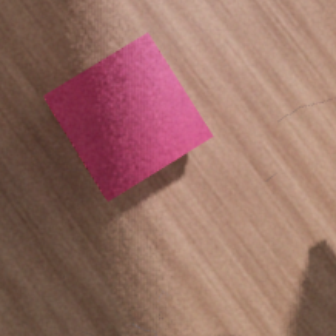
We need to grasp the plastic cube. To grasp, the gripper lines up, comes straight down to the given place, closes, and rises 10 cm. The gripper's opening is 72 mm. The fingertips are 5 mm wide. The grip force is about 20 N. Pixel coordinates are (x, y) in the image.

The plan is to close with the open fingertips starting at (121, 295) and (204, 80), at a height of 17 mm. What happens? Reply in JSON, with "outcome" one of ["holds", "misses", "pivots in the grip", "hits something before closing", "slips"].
{"outcome": "slips"}
